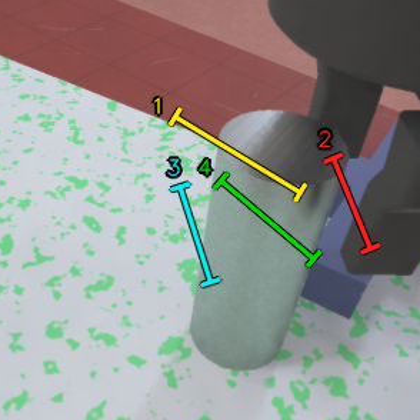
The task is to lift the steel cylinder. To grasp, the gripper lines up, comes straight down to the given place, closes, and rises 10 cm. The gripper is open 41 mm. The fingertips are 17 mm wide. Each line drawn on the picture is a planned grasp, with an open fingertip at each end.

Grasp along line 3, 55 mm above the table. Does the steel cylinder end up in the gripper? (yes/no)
no
